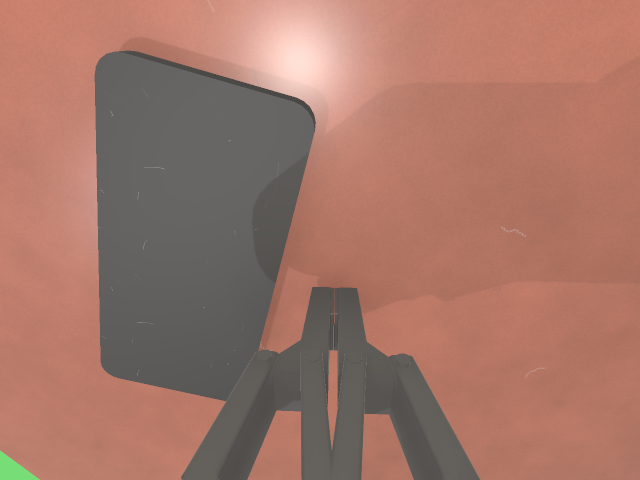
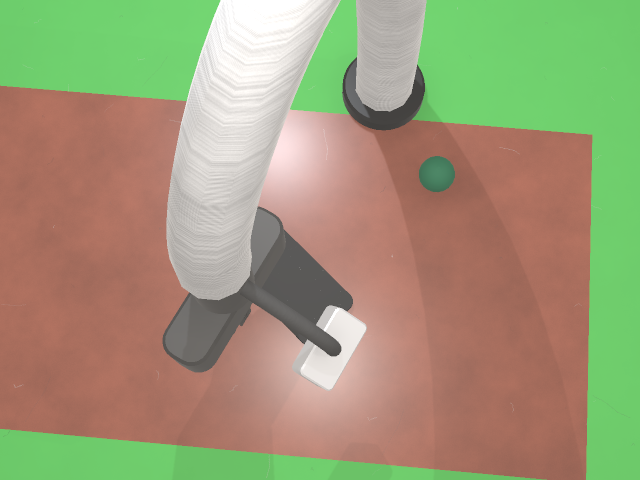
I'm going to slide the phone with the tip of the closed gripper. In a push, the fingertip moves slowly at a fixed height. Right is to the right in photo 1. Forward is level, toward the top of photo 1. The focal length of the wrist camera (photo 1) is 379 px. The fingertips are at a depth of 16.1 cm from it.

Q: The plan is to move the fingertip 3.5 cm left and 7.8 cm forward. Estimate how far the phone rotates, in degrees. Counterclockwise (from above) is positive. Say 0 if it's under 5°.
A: 22
